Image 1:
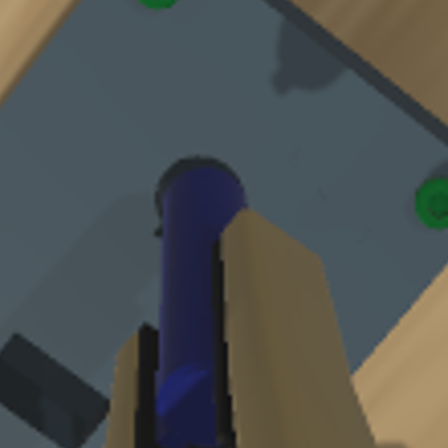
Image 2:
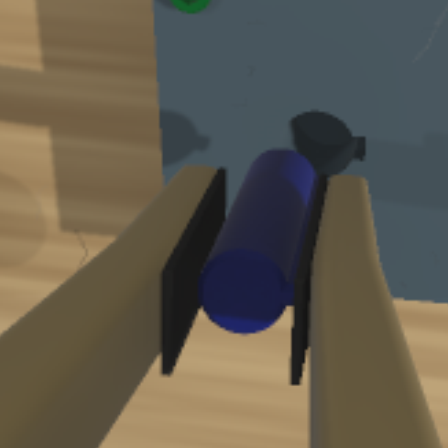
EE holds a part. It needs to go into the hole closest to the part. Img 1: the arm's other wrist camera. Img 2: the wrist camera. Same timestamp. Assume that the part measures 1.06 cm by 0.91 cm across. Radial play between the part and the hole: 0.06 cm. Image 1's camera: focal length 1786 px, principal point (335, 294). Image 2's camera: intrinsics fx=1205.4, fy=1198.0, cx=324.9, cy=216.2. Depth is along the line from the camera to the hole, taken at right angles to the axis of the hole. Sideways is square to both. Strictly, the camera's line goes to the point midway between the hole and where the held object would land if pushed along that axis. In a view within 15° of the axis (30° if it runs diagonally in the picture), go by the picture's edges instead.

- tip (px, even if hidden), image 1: (205, 203)
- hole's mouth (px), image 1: (200, 199)
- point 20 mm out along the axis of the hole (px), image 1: (182, 248)
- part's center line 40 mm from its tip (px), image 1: (208, 399)
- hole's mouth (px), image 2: (317, 145)
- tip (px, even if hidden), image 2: (281, 180)
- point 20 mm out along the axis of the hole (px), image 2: (291, 212)
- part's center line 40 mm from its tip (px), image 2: (243, 288)
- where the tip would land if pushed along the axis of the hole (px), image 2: (296, 145)
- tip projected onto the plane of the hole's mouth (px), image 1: (214, 178)
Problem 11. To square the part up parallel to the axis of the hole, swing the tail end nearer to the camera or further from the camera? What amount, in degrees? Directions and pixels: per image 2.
further, 12°
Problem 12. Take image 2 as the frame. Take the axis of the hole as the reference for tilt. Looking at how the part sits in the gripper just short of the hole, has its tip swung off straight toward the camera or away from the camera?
Its tip has swung 12° away from the camera.
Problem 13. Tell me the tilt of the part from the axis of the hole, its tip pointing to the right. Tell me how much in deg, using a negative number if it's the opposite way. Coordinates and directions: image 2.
-1
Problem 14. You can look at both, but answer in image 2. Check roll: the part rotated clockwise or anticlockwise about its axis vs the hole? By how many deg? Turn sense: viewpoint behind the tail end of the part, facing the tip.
clockwise, 1°
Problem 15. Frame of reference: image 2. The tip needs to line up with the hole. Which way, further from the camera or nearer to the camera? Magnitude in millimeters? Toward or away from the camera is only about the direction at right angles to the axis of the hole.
nearer, 1.3 mm
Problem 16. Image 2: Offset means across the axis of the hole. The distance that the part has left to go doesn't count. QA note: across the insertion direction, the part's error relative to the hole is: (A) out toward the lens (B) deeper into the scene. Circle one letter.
B
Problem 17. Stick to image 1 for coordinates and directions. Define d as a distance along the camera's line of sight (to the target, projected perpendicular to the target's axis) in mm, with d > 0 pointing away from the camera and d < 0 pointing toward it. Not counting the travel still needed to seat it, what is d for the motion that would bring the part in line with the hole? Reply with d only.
2.9
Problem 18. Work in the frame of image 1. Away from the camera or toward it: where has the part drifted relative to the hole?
Toward it
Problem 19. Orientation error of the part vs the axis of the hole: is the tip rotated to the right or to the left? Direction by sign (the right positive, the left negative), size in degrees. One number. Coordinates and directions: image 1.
-9
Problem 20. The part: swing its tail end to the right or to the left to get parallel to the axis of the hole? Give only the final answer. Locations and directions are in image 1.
left
